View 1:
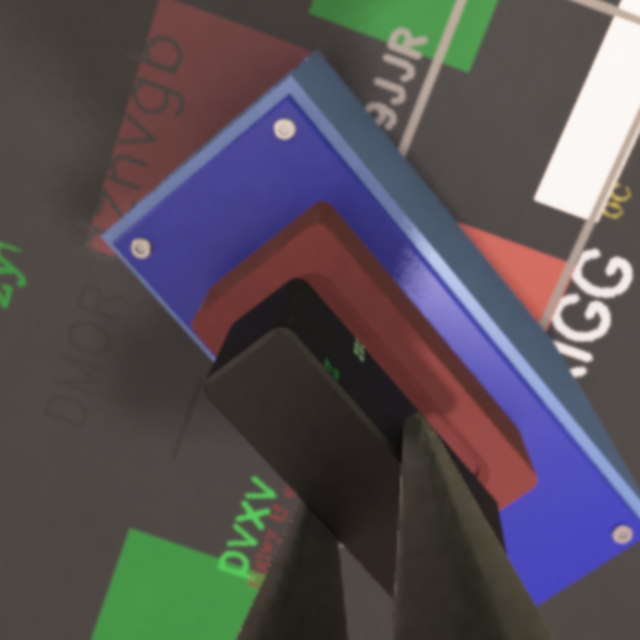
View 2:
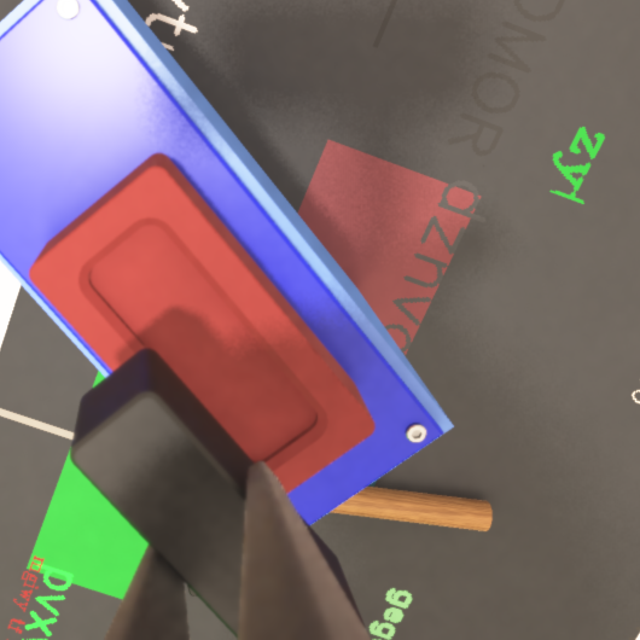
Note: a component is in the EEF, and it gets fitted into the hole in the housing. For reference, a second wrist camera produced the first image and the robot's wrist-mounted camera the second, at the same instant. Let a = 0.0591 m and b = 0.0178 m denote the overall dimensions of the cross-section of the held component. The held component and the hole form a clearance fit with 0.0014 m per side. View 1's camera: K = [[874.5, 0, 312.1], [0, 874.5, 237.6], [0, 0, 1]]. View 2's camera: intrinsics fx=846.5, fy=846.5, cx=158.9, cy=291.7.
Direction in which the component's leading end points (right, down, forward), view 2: [-0.02, -0.25, 0.97]
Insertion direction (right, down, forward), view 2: [0.03, -0.29, 0.96]
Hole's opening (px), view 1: (366, 404)
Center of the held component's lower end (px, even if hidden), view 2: (212, 483)
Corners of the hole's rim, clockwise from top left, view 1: (242, 330), (314, 274), (487, 476), (415, 525)
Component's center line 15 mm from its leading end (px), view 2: (219, 524)
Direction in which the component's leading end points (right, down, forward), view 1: [0.09, -0.30, 0.95]

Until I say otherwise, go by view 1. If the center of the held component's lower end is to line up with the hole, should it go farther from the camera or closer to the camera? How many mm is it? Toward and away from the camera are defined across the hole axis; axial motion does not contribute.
14 mm farther

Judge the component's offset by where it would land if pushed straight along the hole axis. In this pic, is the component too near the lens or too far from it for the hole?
Too near
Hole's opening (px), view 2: (205, 353)
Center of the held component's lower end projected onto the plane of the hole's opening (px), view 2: (207, 408)
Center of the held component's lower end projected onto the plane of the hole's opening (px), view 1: (365, 348)

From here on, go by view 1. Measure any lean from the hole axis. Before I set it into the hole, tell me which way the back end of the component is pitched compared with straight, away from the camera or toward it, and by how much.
Away from the camera by 2°

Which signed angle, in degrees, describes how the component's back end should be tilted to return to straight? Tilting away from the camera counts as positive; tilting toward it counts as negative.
-2°
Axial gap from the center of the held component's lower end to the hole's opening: 34 mm
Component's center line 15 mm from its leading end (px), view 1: (363, 463)
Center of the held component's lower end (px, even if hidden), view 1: (366, 419)

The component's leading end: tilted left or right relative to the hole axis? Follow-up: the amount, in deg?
2 deg right

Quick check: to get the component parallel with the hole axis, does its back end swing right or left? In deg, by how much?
2 deg right
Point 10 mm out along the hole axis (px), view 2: (207, 369)
